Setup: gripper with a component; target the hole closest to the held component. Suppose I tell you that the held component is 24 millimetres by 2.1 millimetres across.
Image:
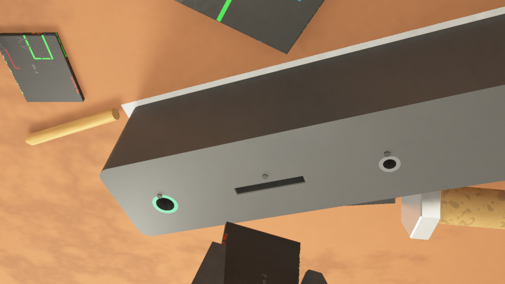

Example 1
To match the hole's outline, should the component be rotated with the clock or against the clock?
against
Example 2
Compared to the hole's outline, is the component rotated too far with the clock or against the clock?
with
